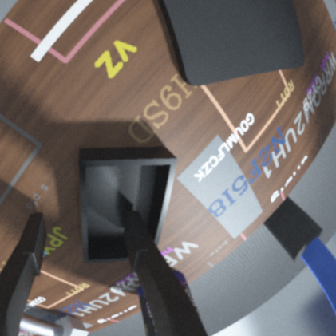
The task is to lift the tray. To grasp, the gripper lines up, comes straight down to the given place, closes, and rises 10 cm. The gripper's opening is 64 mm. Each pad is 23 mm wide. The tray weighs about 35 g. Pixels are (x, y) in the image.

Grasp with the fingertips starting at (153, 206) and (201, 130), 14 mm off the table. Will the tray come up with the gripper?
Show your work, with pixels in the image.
Way in: a finger hits the tray at (163, 222).
Answer: No.
